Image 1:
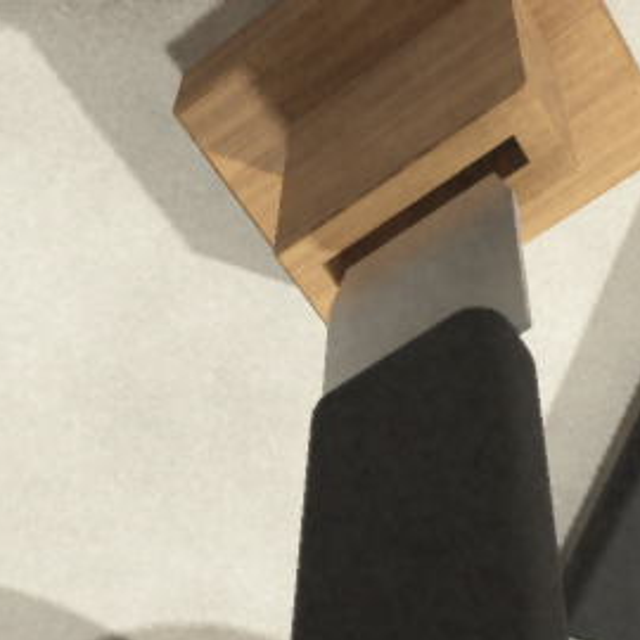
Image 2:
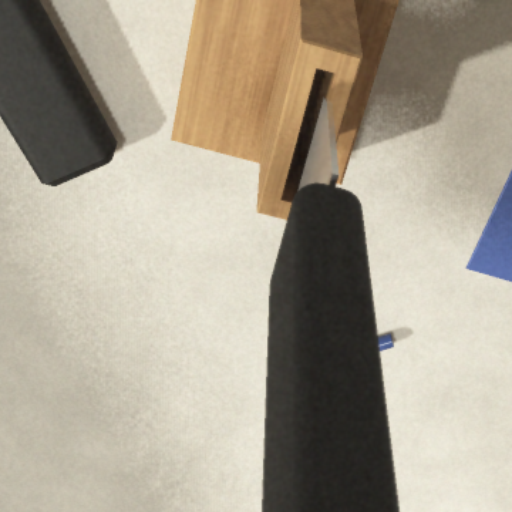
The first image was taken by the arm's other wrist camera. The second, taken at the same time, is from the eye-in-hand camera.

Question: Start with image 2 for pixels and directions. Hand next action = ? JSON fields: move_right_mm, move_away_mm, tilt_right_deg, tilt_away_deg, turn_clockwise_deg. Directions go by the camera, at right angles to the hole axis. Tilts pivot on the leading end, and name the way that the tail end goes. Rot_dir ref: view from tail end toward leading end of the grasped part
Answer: {"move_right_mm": -0.7, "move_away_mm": -0.2, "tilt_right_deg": 0, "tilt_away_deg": 1, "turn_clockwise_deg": 0}
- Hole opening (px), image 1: (423, 214)
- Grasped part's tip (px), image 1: (420, 223)
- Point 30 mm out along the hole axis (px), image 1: (428, 338)
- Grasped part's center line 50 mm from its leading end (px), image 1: (422, 462)
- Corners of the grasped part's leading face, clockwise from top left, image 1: (349, 267), (491, 173), (493, 177), (352, 271)
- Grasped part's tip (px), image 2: (310, 149)
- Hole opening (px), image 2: (306, 139)
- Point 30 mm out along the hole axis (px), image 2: (308, 213)
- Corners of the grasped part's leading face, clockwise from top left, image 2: (323, 99), (326, 99), (299, 196), (296, 195)
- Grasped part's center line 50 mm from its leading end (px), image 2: (316, 286)
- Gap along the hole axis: 4 mm
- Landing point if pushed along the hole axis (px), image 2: (310, 140)
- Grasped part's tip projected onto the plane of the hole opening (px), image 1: (419, 209)
